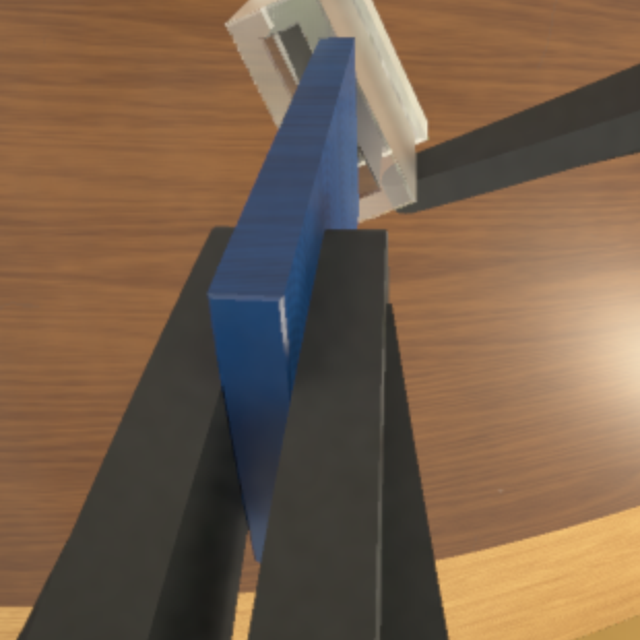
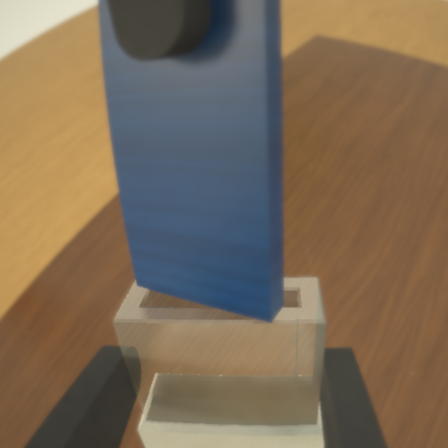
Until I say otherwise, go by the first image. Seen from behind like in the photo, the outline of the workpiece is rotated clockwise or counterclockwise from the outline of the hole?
clockwise

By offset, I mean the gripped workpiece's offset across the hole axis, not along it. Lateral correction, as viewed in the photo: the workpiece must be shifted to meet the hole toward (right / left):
Left

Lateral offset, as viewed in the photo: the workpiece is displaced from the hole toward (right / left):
Right

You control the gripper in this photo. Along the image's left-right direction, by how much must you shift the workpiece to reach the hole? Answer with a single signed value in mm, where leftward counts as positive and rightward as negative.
+2 mm
